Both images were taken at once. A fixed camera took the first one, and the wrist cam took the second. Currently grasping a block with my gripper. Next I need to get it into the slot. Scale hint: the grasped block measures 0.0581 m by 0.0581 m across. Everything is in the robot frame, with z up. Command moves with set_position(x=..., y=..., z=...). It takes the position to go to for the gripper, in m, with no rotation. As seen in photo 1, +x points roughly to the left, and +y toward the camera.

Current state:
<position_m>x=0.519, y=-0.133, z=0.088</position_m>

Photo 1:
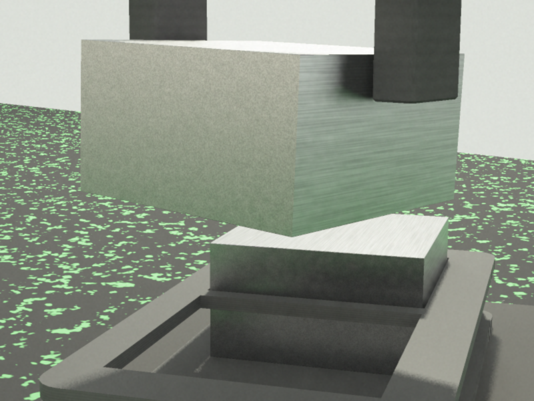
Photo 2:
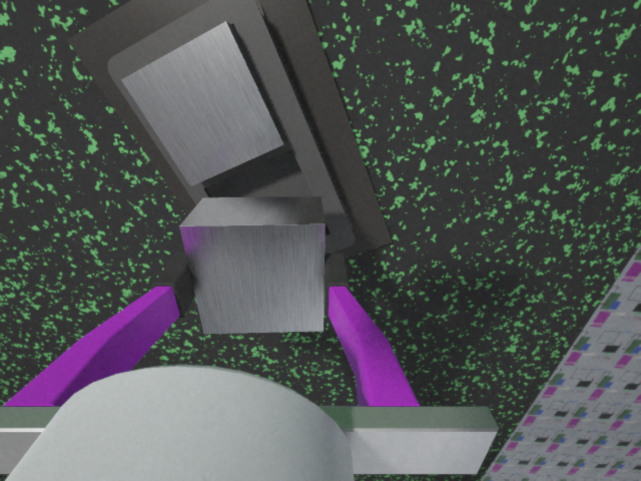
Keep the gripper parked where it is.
set_position(x=0.519, y=-0.133, z=0.088)
